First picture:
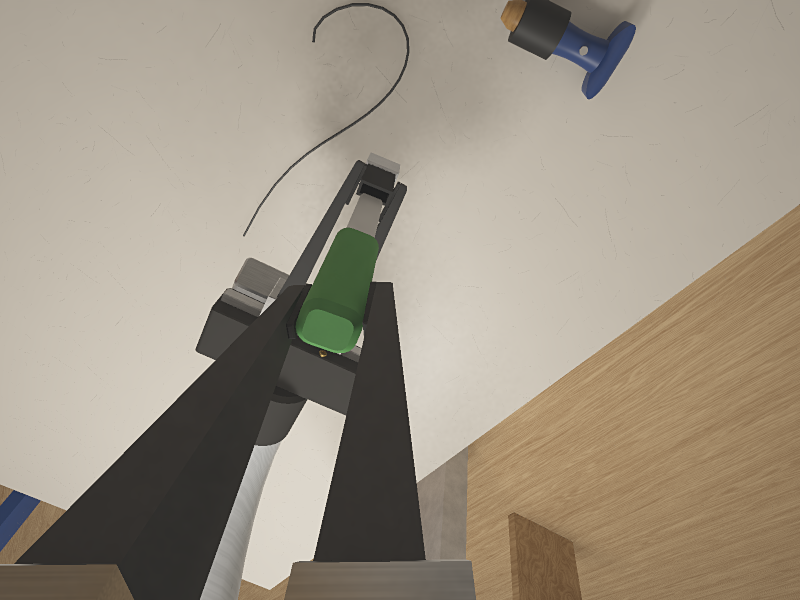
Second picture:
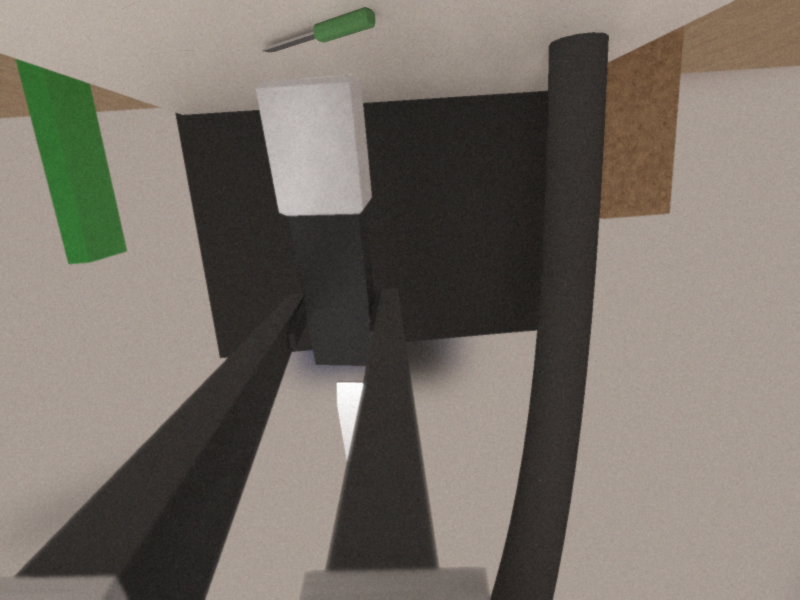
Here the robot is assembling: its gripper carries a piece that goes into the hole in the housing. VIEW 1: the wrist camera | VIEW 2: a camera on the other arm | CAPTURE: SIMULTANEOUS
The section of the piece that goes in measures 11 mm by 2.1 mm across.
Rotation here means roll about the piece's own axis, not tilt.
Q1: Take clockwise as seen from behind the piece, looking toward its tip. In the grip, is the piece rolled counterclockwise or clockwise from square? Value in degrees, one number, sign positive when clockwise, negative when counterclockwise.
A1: 25
